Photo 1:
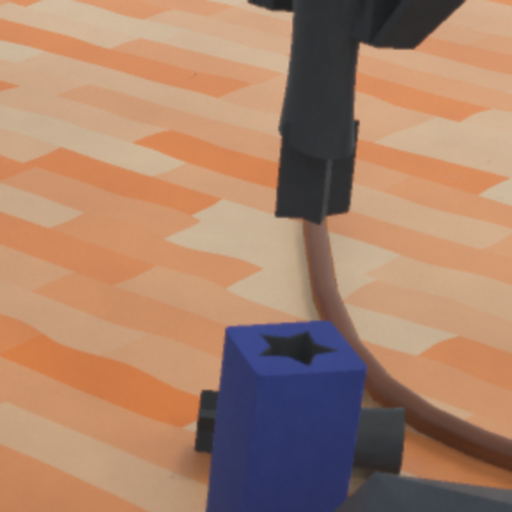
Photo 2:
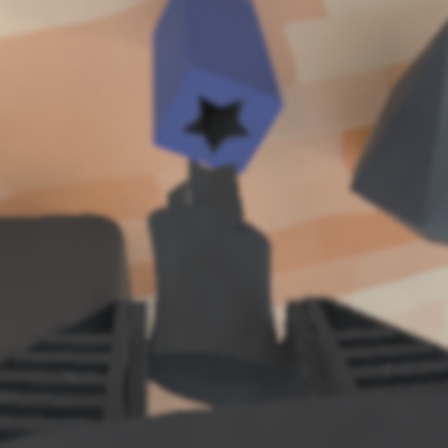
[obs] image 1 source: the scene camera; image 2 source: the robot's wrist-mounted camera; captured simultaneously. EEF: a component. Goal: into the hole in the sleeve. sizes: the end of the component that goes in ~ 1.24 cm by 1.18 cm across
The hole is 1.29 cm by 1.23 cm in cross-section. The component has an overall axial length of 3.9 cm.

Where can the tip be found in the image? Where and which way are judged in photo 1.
(308, 211)
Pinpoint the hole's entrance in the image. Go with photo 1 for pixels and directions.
(295, 347)
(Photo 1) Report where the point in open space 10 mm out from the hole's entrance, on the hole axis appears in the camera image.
(302, 291)
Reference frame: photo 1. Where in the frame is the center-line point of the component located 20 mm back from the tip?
(320, 89)
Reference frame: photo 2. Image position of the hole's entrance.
(217, 123)
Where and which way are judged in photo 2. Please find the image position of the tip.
(206, 184)
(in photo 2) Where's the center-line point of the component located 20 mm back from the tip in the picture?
(213, 273)
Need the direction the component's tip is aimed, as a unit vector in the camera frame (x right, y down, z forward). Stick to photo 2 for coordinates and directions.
[0.00, -0.50, 0.87]
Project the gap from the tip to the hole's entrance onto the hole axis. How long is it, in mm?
22.0 mm
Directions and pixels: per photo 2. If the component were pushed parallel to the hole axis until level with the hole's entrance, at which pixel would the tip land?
(199, 112)
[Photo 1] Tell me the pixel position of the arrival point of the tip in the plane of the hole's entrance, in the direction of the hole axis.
(292, 336)
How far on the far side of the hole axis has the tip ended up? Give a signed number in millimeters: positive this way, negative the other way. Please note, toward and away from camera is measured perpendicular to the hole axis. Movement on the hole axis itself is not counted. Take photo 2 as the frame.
-3.0
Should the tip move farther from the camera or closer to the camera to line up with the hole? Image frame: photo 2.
Farther
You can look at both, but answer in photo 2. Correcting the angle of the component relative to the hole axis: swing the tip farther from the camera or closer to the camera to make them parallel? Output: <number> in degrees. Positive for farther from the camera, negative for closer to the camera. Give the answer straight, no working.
+1
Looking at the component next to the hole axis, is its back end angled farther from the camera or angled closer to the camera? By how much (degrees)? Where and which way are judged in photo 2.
1 degree farther
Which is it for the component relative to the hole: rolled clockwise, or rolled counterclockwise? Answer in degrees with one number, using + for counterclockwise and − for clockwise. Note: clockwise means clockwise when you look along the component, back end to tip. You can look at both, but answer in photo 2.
-1
